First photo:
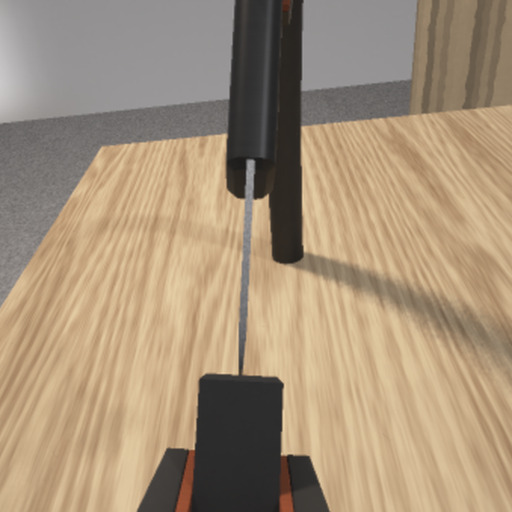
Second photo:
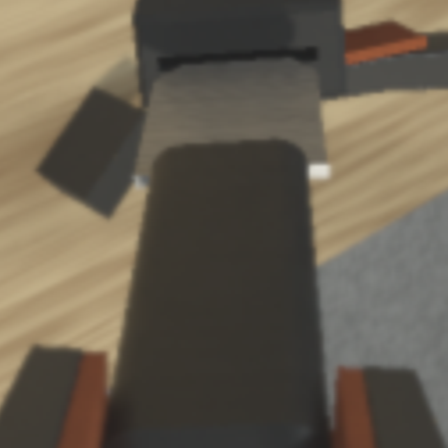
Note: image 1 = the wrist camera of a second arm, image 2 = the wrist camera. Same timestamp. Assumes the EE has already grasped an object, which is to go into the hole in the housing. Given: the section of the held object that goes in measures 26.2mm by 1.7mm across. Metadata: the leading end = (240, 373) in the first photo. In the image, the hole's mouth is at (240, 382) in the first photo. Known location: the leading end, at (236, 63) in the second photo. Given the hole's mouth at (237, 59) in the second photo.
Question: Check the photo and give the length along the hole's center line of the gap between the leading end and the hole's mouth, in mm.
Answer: 2 mm
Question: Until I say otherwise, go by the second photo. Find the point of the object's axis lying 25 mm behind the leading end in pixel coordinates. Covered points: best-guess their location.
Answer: (233, 119)
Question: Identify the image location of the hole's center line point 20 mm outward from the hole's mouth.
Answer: (235, 102)
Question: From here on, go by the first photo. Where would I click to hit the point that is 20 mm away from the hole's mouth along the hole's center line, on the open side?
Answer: (244, 297)
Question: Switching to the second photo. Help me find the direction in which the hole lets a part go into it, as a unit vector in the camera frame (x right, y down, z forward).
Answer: [0.07, -0.34, 0.94]
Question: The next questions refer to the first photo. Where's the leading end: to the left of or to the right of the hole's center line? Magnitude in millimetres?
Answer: 0 mm
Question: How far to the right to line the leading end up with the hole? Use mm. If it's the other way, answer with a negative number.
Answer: 0
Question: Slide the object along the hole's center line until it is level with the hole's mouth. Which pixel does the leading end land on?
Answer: (240, 382)
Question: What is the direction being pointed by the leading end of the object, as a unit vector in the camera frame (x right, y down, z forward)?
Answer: [-0.05, 0.98, -0.17]
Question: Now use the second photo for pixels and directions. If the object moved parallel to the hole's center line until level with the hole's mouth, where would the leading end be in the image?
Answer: (236, 59)
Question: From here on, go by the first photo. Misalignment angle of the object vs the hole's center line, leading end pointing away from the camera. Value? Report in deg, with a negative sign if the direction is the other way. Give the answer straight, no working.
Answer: 0.0
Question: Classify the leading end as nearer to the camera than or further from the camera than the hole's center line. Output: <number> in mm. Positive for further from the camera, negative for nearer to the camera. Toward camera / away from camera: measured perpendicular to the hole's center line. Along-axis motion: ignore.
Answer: 0
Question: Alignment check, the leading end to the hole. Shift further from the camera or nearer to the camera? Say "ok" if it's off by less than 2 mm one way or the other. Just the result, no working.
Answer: ok
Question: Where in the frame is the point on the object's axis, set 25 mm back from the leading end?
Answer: (245, 268)
